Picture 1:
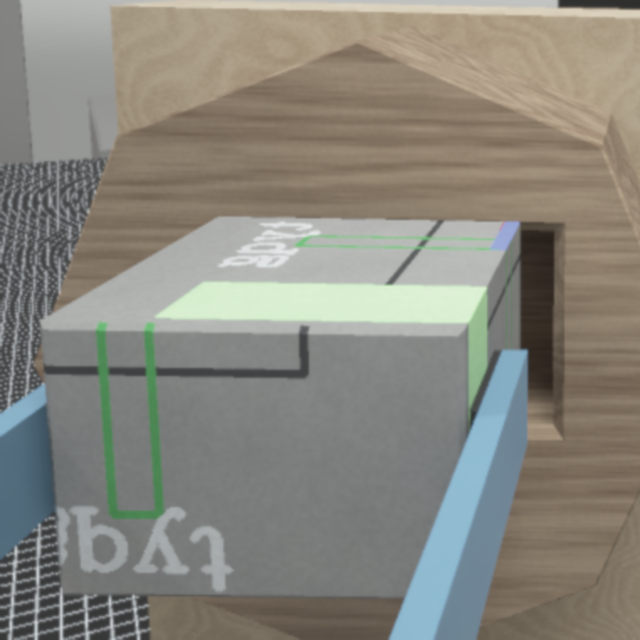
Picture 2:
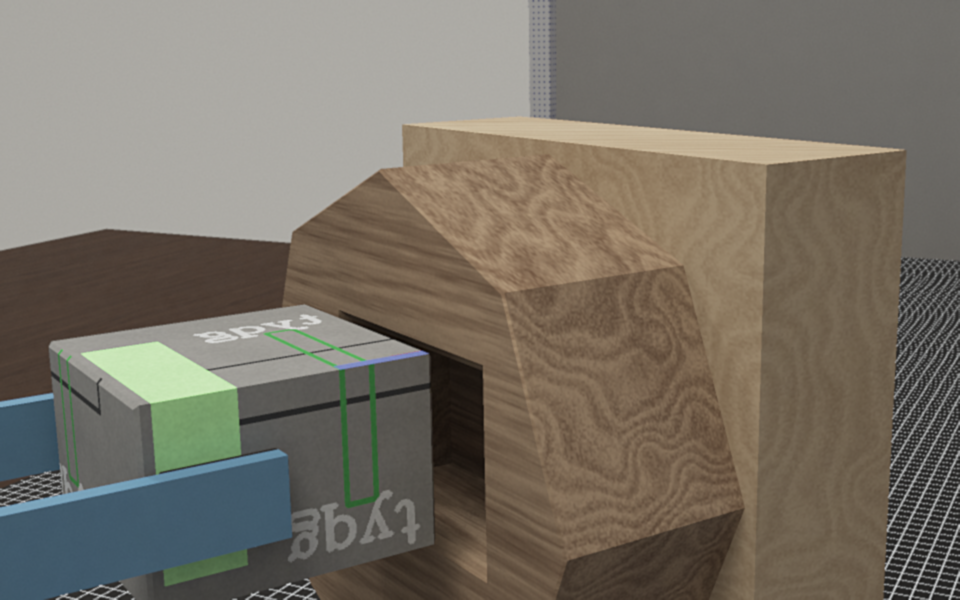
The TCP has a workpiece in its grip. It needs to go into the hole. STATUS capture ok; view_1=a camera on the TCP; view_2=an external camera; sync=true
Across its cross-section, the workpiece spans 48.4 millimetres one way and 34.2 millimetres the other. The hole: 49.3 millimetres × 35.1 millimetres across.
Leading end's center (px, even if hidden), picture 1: (373,319)
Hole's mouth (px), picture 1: (408,330)
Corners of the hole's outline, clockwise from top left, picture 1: (258,228), (553,233), (552,429), (267,425)
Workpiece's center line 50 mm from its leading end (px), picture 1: (260,462)
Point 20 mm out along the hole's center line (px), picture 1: (377,376)
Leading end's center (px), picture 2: (368,415)
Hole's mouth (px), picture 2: (407,436)
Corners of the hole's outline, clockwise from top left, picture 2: (343,320), (476,374), (480,568), (350,486)
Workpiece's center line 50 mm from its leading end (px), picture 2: (102,469)
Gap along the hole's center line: 5.7 mm
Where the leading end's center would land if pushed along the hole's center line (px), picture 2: (395,410)
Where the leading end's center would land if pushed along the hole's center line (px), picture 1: (382,307)

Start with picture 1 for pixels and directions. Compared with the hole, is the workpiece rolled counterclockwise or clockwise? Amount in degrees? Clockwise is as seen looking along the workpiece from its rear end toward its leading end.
0°

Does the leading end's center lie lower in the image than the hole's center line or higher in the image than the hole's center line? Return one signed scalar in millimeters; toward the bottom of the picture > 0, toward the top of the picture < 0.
-4.1

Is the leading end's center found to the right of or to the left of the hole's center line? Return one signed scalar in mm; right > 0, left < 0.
-4.2

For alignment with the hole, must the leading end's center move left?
No
